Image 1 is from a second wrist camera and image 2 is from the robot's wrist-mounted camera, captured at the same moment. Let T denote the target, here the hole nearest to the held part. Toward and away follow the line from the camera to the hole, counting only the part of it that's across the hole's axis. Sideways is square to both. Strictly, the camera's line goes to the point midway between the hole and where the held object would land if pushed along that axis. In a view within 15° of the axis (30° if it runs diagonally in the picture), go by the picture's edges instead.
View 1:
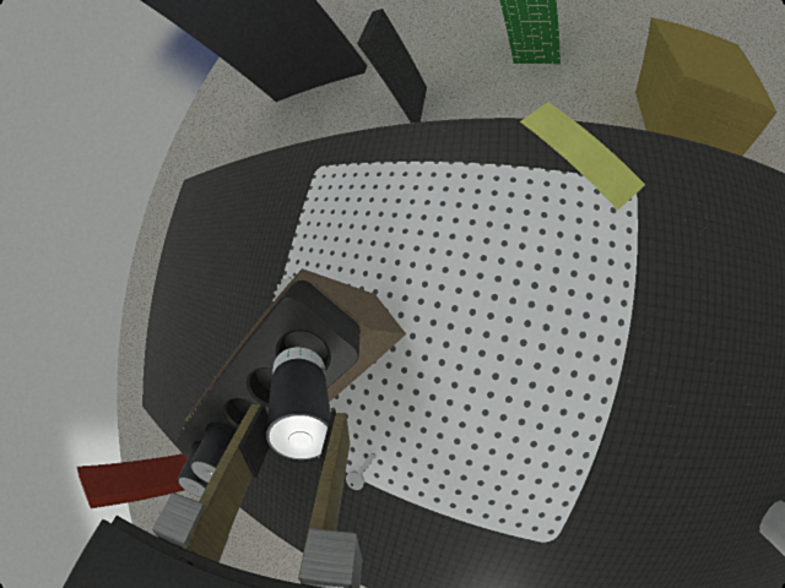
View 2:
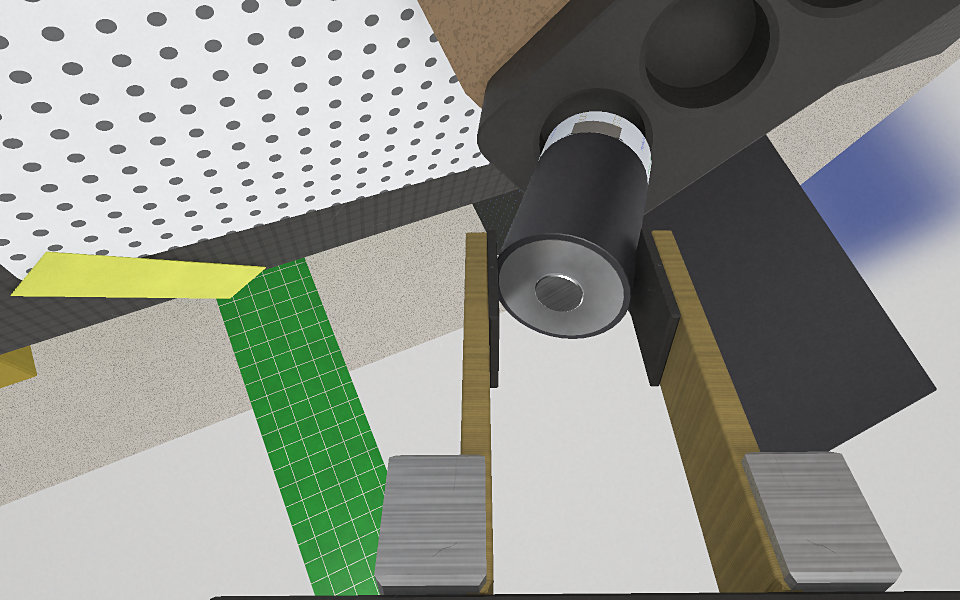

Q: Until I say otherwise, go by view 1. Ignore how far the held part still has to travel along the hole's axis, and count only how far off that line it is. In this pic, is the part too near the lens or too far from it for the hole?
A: Too far
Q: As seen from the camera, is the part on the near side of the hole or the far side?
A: far
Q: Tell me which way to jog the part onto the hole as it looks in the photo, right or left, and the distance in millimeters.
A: Left, 0.7 millimeters
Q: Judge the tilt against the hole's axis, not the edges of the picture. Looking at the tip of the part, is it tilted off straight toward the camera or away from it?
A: Away
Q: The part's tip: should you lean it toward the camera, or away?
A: toward
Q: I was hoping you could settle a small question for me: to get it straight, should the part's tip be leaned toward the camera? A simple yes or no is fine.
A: Yes
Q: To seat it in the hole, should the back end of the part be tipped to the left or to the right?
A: left
